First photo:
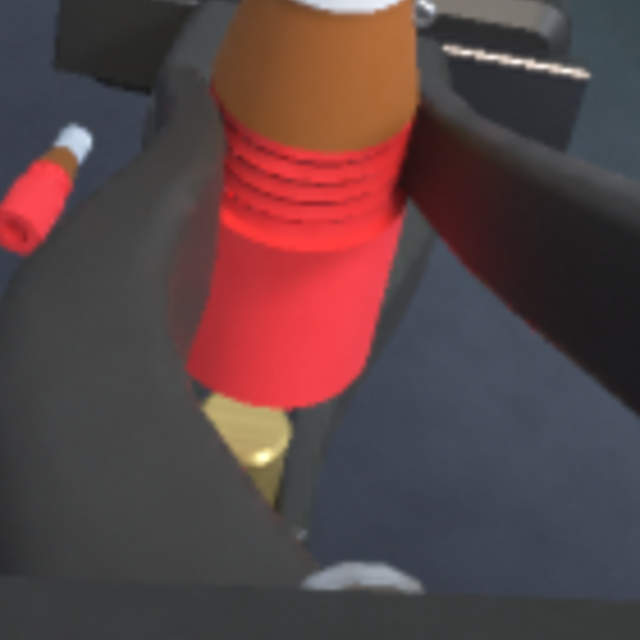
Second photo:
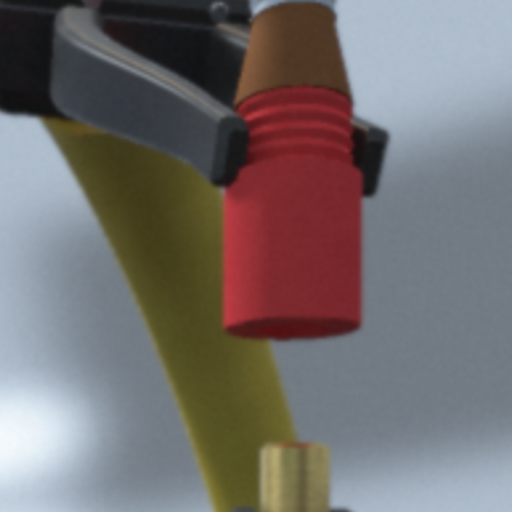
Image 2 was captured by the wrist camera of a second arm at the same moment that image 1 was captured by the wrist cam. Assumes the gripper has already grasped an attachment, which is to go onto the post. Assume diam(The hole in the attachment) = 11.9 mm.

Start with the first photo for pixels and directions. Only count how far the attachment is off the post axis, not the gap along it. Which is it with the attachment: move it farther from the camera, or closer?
Move it farther from the camera, 1.7 mm.
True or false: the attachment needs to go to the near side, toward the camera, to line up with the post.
False
